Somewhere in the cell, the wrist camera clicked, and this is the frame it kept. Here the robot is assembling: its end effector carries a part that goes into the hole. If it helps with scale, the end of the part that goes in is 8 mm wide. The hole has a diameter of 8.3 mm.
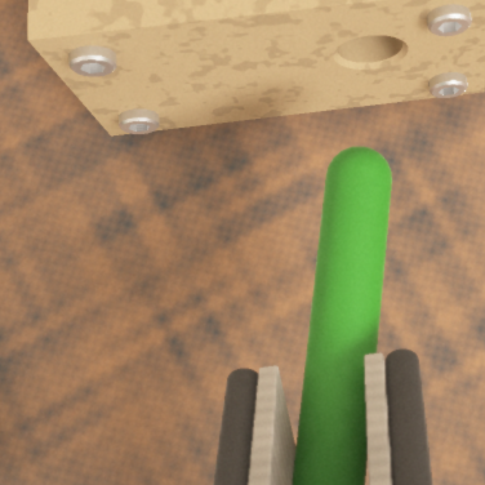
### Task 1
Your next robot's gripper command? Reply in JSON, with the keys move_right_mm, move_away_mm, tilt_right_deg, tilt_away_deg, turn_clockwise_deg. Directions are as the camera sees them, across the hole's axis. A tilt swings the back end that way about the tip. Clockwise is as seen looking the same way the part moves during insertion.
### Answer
{"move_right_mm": 2.5, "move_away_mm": 1.8, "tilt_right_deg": 11, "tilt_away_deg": -1, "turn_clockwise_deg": 0}
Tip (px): (362, 148)
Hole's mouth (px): (370, 52)
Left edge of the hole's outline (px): (338, 56)
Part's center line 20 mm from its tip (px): (345, 310)
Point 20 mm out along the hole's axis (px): (388, 200)
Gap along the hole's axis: 14 mm
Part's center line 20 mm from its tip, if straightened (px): (379, 309)
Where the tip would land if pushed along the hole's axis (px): (351, 48)
